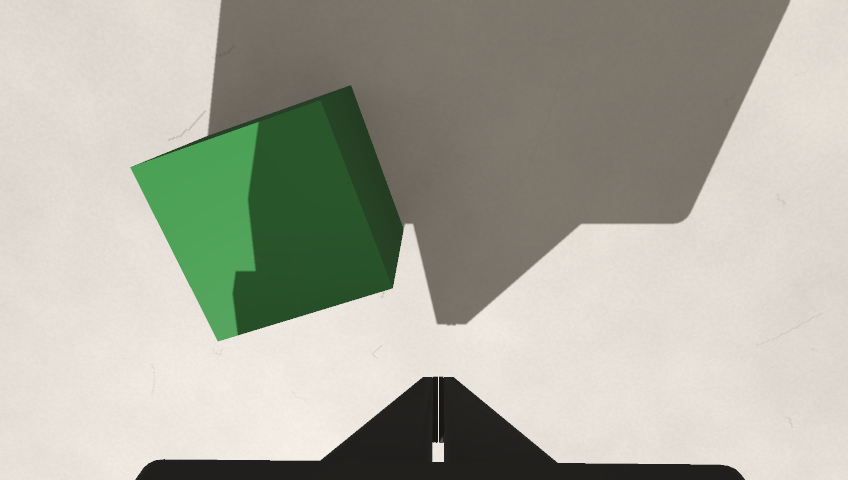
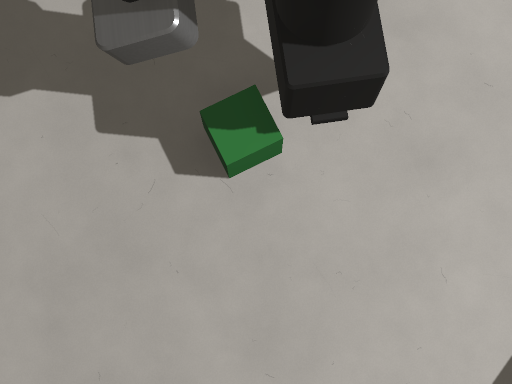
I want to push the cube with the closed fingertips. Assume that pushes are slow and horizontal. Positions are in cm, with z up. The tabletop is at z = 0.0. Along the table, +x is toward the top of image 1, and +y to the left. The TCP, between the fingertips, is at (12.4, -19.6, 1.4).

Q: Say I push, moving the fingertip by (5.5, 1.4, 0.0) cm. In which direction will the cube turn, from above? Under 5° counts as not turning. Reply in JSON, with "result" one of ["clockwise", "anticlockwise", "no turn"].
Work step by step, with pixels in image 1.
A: The push goes from (438, 386) to (374, 157).
In image 1, it goes mostly up.
The center of mass is at (289, 203). Projected to the push's height, it's at (294, 198).
The push's line passes right of the center of mass.
Pushing up, right of the center of mass, turns it counterclockwise.
Answer: {"result": "anticlockwise"}

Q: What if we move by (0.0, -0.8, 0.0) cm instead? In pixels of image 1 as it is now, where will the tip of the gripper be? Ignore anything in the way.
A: (472, 386)
